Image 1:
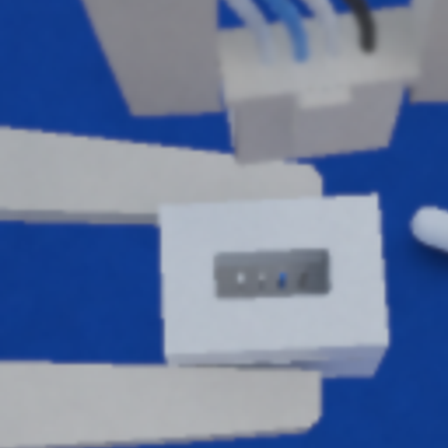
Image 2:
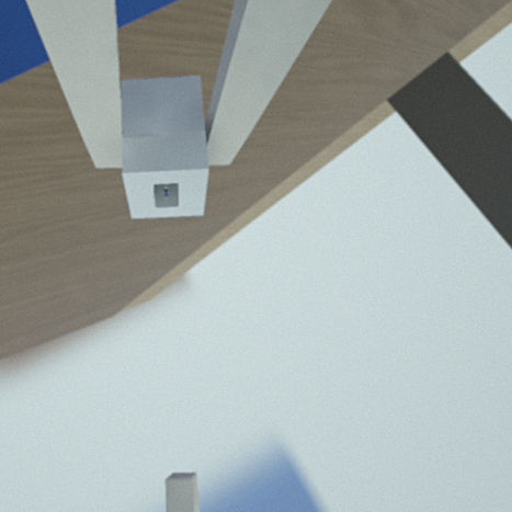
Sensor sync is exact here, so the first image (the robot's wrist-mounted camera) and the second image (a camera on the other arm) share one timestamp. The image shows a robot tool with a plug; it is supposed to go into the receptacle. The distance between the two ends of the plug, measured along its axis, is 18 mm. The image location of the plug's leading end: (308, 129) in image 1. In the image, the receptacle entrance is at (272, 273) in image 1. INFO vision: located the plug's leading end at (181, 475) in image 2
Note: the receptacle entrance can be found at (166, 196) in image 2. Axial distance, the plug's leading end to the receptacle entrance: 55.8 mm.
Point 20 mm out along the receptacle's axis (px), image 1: (275, 233)
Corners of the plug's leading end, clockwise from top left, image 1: (228, 111), (380, 91), (389, 147), (236, 167)
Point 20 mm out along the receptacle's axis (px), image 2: (170, 282)
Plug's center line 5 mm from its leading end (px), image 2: (183, 506)
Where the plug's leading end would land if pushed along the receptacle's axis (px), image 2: (167, 199)
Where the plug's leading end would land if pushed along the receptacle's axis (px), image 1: (291, 271)
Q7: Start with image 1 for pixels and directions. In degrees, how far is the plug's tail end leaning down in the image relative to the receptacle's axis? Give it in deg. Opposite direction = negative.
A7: 0
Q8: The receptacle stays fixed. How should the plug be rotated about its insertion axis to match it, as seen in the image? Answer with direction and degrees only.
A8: clockwise 5 degrees
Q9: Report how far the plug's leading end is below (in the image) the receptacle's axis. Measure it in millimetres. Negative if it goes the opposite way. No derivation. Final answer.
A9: 0
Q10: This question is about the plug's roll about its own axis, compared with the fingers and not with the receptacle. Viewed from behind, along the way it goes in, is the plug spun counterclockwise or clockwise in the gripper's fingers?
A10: counterclockwise
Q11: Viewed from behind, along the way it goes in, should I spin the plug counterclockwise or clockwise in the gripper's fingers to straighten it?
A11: clockwise
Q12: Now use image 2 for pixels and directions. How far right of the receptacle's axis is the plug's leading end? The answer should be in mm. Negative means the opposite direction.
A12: 0
